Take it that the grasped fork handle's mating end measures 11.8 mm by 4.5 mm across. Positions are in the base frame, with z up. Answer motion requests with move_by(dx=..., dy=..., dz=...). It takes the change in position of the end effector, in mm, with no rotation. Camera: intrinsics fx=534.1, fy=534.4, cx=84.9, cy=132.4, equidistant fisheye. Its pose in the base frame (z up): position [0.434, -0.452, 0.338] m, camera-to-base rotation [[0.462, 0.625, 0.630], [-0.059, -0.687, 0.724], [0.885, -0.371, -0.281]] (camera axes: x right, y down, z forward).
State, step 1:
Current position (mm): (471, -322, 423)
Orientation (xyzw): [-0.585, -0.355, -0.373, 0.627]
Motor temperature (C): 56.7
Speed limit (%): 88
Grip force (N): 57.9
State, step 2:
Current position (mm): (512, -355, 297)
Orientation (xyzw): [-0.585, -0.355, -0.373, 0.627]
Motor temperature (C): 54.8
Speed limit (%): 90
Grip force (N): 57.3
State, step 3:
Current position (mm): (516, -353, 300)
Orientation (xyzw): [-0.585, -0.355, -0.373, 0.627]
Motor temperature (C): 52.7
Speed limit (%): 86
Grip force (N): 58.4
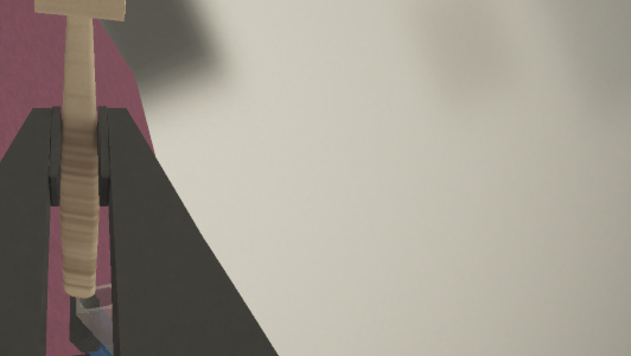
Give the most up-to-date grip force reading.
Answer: 58.4 N

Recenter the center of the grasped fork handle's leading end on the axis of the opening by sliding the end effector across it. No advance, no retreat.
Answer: move_by(dx=0, dy=4, dz=3)

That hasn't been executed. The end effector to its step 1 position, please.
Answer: move_by(dx=-45, dy=31, dz=123)
